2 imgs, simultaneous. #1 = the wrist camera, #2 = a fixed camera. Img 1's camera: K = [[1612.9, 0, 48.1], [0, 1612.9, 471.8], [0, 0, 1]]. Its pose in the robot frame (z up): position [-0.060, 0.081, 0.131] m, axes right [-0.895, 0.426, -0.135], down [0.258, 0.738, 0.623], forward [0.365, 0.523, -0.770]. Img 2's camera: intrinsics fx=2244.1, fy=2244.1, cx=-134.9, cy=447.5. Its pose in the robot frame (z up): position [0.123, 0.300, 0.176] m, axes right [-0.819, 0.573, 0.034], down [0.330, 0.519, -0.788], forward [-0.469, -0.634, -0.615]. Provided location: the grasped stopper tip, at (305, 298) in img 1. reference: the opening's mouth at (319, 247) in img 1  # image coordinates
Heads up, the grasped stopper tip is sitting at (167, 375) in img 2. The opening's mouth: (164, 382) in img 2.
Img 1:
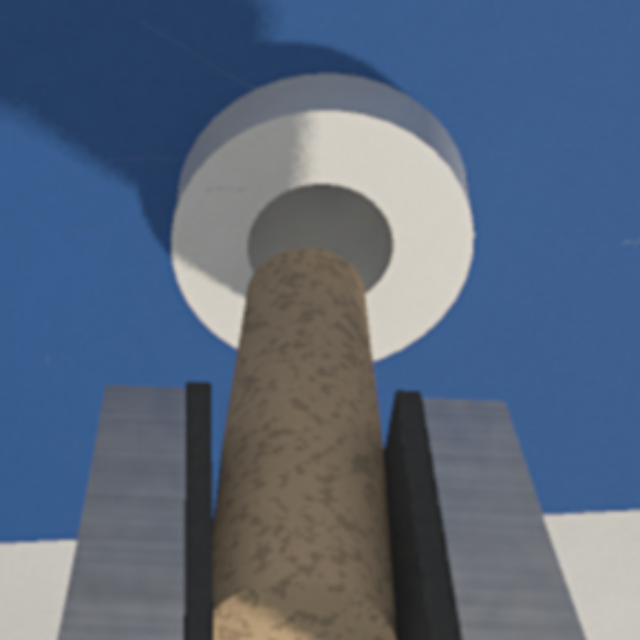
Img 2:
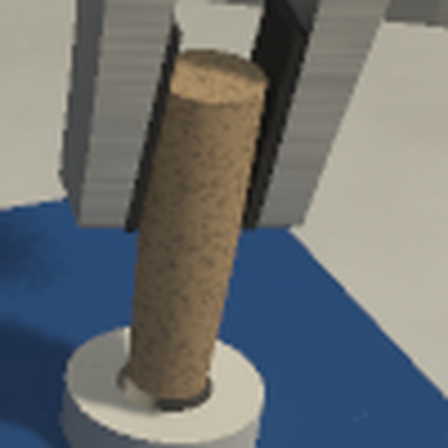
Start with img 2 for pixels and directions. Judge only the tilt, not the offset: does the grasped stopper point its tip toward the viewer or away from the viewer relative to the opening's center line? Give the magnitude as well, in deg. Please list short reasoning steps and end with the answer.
Tip at (167, 375)
30 mm back along its center line: (199, 156)
If it were straight, that would be at (199, 156)
The difference has a component of 0.0 px toward the viewer
At about 4.54 px/mm, that's 0.0 / 4.54 = 0.0 mm
Its rear end leans asin(0.0 / 30) = 0° that way
Answer: 0°

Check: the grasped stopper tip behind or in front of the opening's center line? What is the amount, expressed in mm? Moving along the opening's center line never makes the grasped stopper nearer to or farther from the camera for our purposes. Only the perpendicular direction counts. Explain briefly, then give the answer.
Img 2: tip at (167, 375), opening at (164, 382)
Img 1: tip at (305, 298), opening at (319, 247)
Let g be the gap along the axis, d the offset away from img 2's camera, and s the offset to the right in img 2
s ≈ 0.2 mm
In img 2 it looks 0.9 mm out along the axis: 0.81 g + 0.58 d = 0.9
In img 1 it looks 4.1 mm out along the axis: 0.51 g - 0.77 d + 0.37 s = 4.1
Solving: g = 3.3 mm, d = -3.0 mm
Answer: 3.0 mm in front
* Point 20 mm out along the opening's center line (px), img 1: (318, 392)
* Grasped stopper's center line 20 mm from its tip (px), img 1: (301, 451)
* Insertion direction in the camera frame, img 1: [0.13, -0.62, 0.77]
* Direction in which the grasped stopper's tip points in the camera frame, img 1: [0.13, -0.62, 0.77]
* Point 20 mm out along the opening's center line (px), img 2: (184, 243)
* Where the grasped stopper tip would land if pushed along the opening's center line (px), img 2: (164, 397)
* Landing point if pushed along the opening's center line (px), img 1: (305, 277)

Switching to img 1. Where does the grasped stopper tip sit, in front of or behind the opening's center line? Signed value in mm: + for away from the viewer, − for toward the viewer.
2.8
